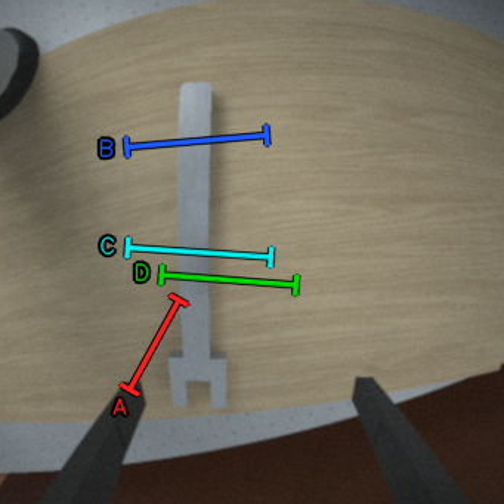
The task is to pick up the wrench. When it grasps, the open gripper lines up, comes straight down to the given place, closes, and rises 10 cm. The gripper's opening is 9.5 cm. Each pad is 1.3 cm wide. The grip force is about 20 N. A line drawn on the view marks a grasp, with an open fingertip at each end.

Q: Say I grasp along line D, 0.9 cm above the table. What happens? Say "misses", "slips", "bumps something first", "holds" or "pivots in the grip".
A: holds
